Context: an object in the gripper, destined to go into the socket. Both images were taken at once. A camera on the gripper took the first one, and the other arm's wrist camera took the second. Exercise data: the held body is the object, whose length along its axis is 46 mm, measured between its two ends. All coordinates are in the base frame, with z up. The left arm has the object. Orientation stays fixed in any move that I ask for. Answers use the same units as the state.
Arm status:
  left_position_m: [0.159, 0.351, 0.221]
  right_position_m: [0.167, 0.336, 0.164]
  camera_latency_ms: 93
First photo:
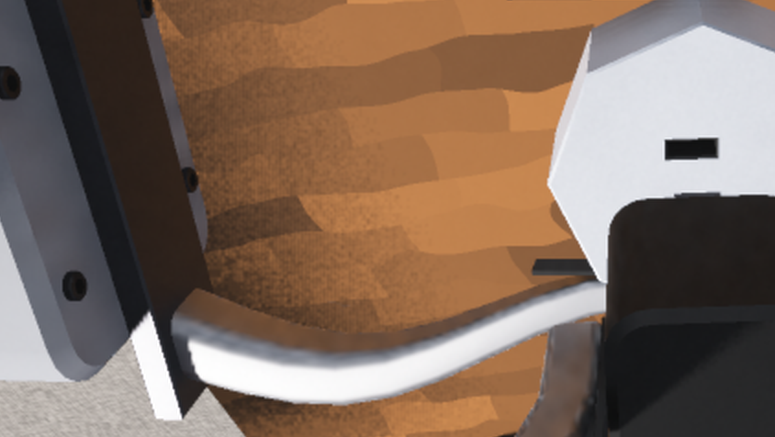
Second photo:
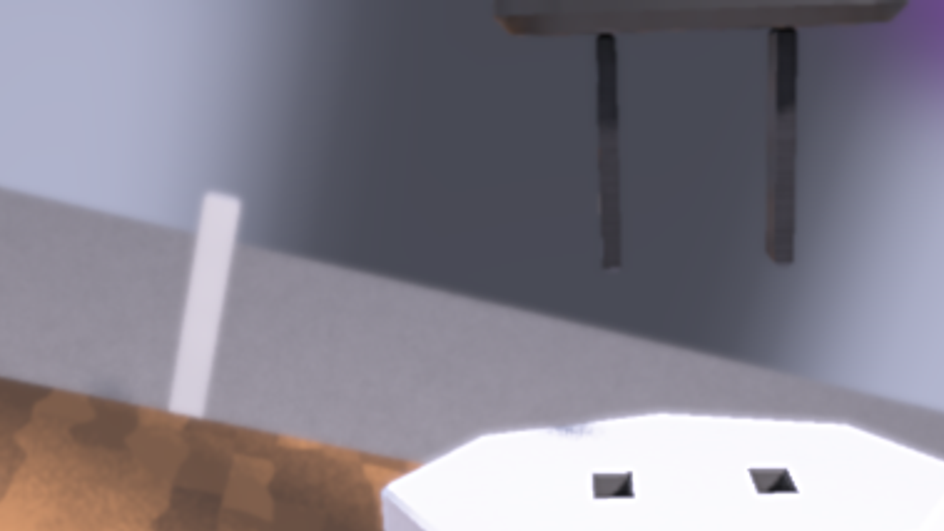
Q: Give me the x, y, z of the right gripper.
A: [0.167, 0.336, 0.164]

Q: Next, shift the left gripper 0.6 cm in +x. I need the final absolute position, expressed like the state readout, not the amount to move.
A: [0.165, 0.351, 0.221]
